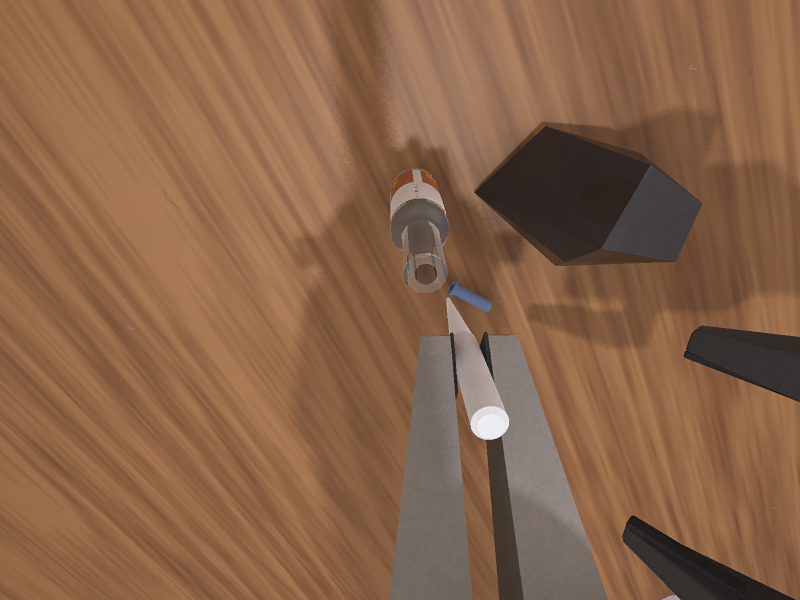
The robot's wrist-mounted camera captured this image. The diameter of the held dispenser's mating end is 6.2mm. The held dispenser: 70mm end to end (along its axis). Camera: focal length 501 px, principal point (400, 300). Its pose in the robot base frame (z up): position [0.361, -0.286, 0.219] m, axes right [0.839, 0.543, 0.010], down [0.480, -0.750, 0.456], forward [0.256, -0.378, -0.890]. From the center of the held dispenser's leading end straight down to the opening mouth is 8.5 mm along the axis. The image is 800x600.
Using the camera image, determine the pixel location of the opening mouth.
(425, 274)

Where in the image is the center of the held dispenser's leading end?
(448, 299)

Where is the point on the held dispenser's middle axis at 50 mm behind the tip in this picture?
(473, 374)

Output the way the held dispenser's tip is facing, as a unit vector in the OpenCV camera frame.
[-0.02, -0.32, 0.95]

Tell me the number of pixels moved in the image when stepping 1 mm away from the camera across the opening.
2.9

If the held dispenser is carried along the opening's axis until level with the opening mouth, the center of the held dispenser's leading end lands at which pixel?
(445, 287)

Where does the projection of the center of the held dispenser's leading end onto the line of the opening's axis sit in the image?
(427, 285)

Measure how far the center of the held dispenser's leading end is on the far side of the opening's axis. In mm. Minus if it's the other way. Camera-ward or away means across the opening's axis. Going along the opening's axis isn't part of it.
6

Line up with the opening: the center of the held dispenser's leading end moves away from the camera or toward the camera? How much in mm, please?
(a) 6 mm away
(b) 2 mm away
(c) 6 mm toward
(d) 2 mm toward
c

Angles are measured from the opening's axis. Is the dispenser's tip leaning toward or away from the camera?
It's leaning away from the camera.

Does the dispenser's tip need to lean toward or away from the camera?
It needs to lean toward the camera.

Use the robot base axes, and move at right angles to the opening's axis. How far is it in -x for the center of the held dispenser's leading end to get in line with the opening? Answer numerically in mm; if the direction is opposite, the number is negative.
8

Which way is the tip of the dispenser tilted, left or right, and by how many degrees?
Left, 2 degrees

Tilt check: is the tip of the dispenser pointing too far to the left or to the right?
left

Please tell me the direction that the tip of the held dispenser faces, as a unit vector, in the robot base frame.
[0.08, -0.13, -0.99]

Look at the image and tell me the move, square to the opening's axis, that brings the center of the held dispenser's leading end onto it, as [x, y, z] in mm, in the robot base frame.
[-8.0, 0.4, 0.0]

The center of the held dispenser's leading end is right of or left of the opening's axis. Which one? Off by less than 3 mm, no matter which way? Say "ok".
Right

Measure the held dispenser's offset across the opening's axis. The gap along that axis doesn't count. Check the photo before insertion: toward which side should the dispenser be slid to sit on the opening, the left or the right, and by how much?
The left, 5 mm
